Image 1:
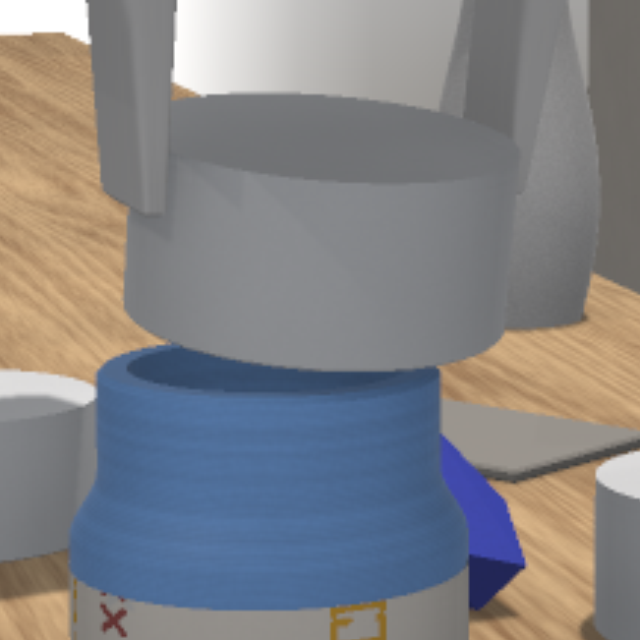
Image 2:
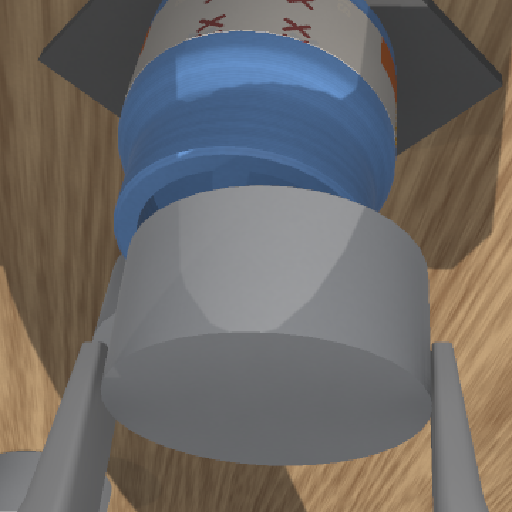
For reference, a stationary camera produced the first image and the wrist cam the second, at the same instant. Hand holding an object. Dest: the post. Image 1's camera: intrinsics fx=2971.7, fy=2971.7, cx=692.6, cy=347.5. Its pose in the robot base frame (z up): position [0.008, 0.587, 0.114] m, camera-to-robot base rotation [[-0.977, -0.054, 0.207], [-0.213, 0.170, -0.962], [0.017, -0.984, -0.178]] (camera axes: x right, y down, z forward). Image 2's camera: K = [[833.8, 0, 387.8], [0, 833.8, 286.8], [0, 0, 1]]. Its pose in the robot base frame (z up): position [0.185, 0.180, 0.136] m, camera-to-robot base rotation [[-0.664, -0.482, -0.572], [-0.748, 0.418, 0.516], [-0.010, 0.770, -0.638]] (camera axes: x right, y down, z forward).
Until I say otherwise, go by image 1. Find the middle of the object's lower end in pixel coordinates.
(315, 315)
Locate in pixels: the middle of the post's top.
(269, 365)
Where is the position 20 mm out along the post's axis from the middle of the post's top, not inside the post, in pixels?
(267, 196)
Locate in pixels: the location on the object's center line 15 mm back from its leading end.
(324, 192)
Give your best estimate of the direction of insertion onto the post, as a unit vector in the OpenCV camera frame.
[-0.02, 0.98, 0.18]
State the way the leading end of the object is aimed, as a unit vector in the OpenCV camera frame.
[-0.11, 0.95, 0.28]
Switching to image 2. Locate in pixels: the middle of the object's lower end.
(280, 276)
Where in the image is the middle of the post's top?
(244, 248)
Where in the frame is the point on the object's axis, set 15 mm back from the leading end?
(273, 365)
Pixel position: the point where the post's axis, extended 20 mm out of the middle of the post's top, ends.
(227, 353)
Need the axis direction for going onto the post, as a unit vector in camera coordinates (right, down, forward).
[0.01, -0.77, 0.64]
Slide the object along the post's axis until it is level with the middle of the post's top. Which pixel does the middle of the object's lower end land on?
(283, 250)
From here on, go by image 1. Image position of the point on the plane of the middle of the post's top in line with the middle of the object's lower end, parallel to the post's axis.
(315, 361)
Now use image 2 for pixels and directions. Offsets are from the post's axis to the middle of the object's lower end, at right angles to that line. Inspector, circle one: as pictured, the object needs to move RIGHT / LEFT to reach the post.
Left
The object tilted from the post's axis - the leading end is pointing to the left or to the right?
Left
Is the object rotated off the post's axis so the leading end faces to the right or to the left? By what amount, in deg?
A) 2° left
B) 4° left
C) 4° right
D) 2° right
A
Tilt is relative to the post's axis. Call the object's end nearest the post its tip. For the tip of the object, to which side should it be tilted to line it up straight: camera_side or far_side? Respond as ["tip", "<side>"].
["tip", "far_side"]
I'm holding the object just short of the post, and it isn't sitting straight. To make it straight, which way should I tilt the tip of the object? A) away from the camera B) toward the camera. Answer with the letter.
A
